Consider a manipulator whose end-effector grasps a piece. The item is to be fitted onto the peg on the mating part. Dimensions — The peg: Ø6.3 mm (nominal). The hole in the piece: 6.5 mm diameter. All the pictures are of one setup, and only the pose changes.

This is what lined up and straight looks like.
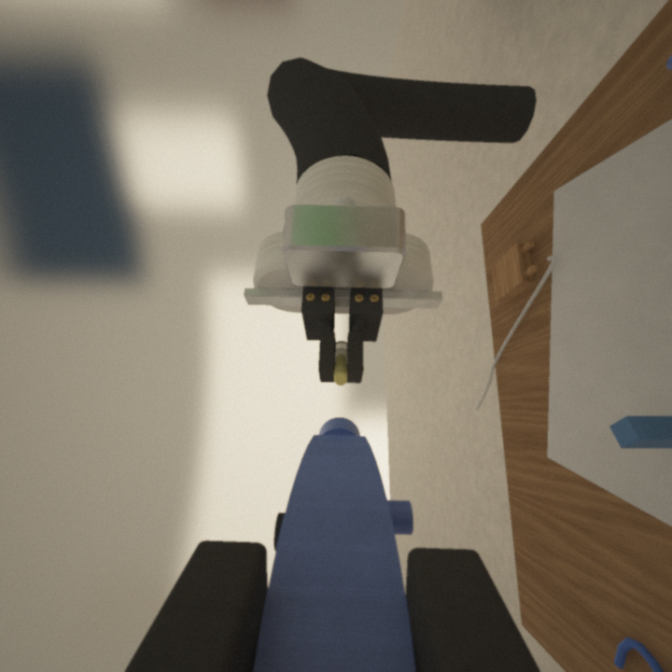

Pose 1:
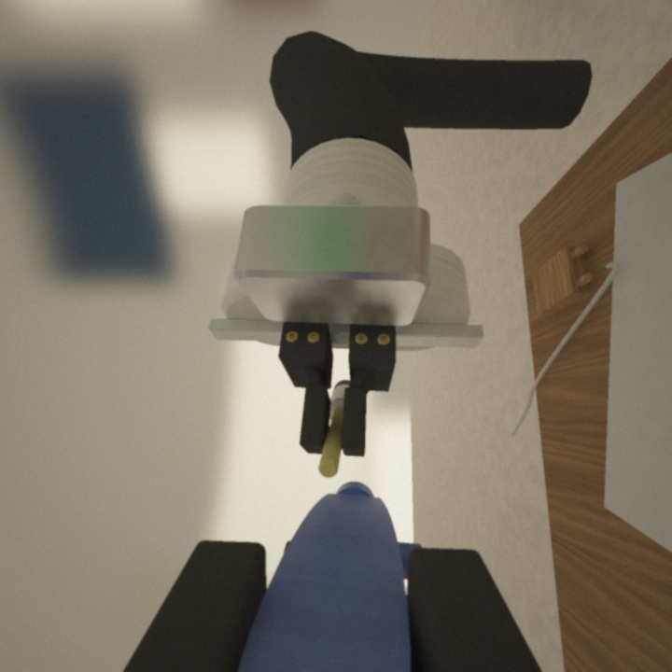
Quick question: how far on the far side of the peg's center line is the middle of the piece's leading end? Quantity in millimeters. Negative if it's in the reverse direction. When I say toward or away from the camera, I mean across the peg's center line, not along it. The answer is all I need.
2.7
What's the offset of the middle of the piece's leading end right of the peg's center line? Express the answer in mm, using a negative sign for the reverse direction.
9.0
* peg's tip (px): (327,469)
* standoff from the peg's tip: 10.2 mm
